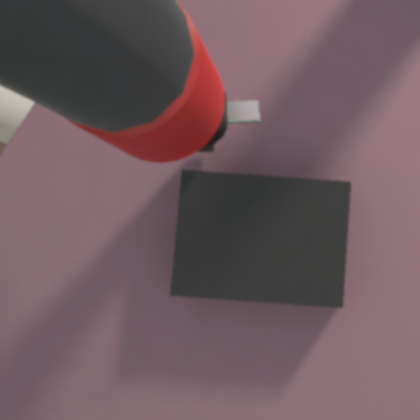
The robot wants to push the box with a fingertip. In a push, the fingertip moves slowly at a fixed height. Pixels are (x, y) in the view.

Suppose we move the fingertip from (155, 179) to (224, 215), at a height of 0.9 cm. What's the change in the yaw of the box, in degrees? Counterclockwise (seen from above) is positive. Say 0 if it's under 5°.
0
